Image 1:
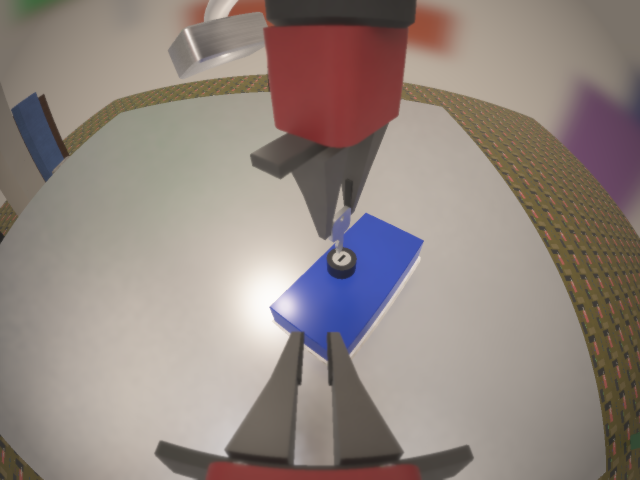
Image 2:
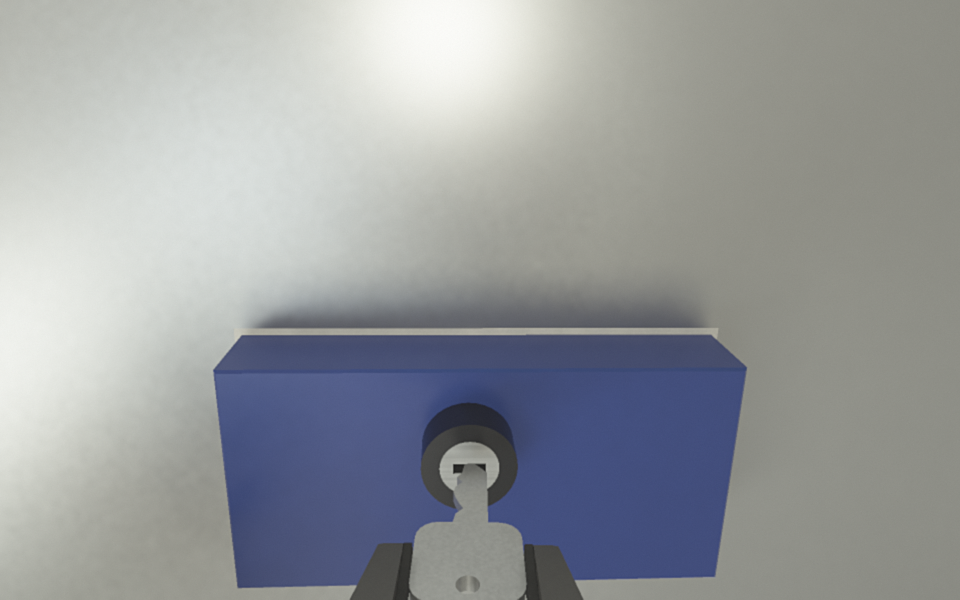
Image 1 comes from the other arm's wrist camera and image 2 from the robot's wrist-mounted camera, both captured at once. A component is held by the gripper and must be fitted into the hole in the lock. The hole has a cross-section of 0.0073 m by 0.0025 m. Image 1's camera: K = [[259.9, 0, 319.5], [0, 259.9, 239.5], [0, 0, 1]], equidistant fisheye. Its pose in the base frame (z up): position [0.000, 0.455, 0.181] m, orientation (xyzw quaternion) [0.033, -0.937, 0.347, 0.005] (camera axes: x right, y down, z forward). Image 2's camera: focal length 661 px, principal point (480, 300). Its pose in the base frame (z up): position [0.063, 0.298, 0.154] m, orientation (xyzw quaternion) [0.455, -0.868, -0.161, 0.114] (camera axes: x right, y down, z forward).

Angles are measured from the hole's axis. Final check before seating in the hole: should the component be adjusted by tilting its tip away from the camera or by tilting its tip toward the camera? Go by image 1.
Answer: It should be adjusted by tilting its tip 4° toward the camera.
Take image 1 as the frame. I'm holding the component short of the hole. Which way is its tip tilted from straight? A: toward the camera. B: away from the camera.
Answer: B
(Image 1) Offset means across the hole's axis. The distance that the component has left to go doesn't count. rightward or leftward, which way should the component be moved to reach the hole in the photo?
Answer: rightward
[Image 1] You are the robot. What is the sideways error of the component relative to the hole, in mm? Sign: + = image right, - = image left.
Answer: -2.4 mm
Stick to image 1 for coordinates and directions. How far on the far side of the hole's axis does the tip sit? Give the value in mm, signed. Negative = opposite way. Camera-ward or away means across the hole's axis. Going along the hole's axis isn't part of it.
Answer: 1.5
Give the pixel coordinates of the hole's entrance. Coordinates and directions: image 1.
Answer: (341, 258)
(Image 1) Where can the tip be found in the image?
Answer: (338, 252)
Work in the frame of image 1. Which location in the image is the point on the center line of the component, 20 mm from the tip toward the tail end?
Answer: (339, 233)
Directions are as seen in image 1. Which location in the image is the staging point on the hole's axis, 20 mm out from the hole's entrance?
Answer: (342, 238)
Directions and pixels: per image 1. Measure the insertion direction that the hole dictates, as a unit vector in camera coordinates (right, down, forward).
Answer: [0.03, 0.69, 0.72]
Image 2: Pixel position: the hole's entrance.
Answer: (469, 468)
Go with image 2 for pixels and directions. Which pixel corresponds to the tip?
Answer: (469, 468)
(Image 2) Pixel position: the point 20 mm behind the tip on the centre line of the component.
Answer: (468, 532)
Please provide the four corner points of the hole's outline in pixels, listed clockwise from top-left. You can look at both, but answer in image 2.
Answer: (452, 463), (486, 463), (485, 473), (452, 473)
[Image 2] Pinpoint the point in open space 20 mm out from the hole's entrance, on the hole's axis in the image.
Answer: (473, 525)
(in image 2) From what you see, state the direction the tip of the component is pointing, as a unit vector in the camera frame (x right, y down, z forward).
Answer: [0.00, -0.35, 0.94]
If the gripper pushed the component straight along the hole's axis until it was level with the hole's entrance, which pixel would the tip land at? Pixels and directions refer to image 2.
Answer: (468, 457)
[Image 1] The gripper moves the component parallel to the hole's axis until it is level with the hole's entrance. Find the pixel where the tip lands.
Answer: (338, 256)
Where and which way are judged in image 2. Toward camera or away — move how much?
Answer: 2.8 mm away from the camera.
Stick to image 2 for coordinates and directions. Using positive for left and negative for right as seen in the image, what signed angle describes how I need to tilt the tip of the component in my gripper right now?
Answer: 3°
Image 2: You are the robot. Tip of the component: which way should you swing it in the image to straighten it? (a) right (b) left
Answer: b
